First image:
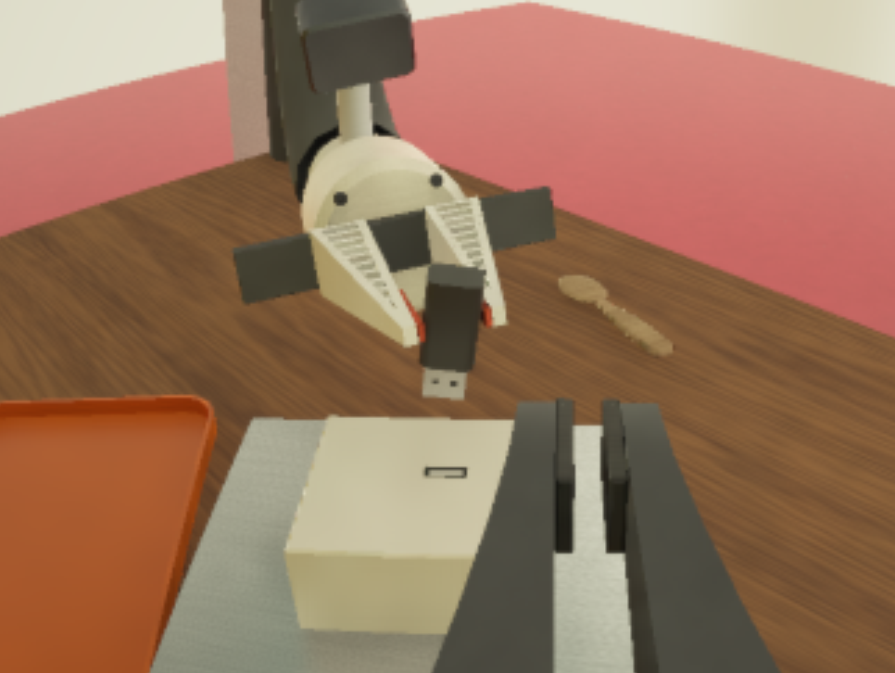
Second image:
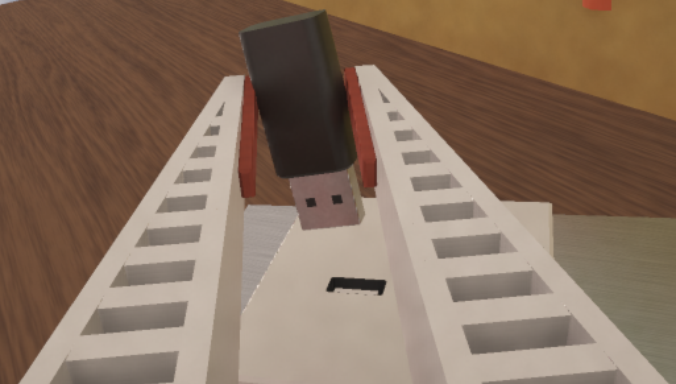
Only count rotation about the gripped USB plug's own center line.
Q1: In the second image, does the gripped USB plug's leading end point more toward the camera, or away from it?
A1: away
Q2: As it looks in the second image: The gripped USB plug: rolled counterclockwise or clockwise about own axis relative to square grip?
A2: clockwise
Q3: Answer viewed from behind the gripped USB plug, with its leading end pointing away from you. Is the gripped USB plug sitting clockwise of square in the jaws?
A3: yes
